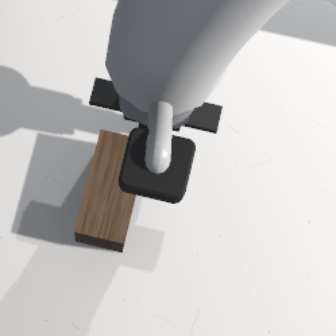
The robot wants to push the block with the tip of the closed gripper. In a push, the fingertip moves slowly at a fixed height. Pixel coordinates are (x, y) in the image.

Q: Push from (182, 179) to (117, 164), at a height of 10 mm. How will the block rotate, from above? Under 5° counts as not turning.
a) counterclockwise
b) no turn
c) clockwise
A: a
